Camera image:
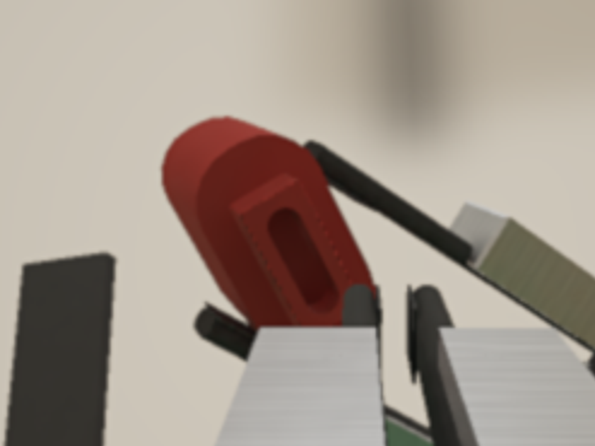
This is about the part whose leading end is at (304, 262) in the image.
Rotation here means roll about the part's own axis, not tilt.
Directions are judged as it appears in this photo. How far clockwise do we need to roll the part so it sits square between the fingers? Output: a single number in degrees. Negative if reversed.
-29
